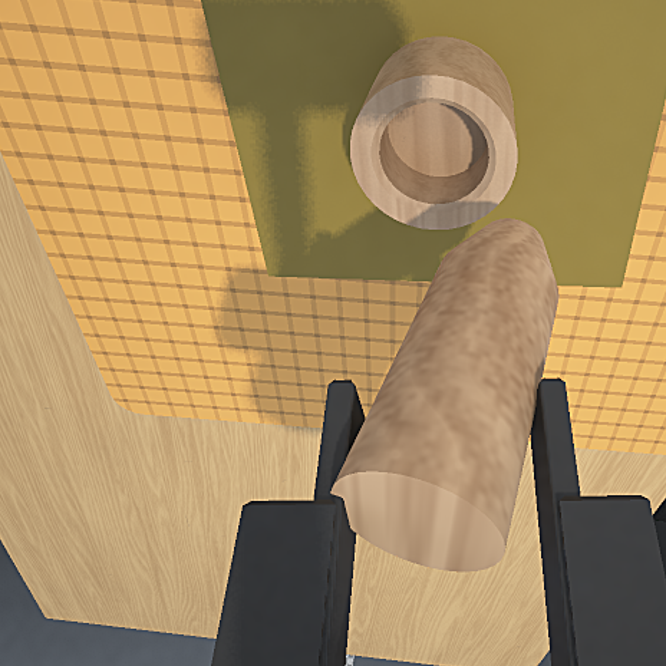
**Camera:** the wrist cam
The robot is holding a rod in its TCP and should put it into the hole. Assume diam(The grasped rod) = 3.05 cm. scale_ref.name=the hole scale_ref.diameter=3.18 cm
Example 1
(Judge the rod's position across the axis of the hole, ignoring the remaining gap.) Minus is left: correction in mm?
-22.8 mm

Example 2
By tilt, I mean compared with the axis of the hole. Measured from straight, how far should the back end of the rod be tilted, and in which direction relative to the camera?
3.5°, toward the camera

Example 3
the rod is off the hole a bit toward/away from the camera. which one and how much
away, 13.9 mm

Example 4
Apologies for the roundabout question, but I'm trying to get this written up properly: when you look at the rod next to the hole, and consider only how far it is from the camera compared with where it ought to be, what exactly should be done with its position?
Move it closer to the camera

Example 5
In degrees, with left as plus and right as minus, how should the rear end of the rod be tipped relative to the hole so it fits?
-13.2°

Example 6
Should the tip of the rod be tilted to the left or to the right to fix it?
The tip should be tilted to the left.
